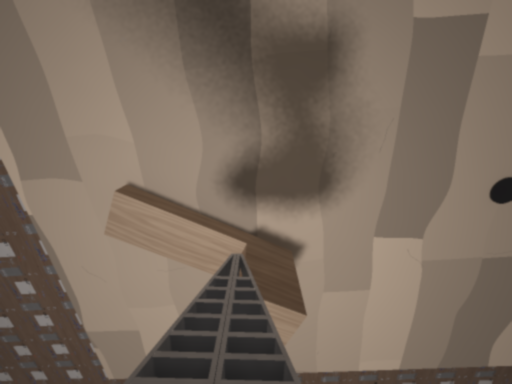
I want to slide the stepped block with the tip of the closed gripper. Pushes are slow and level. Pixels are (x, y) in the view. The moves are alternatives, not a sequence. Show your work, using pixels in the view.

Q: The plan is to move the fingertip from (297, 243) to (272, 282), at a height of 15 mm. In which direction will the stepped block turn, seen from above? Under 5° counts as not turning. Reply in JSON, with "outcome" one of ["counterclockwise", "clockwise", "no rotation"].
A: Center of mass: (228, 266)
Looking along the push, its line passes 49 mm left of the center of mass.
Pushing on the left turns it clockwise.
Answer: {"outcome": "clockwise"}

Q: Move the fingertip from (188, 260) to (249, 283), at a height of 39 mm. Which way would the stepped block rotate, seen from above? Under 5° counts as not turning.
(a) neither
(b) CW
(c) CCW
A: Center of mass: (228, 266)
Looking along the push, its line passes 2 mm left of the center of mass.
That leaves almost no lever to turn it.
Answer: a

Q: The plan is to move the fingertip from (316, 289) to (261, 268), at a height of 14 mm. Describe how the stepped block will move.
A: Center of mass: (228, 266)
The line of the push goes through the center of mass.
That leaves almost no lever to turn it.
Answer: It slides along with almost no turn.
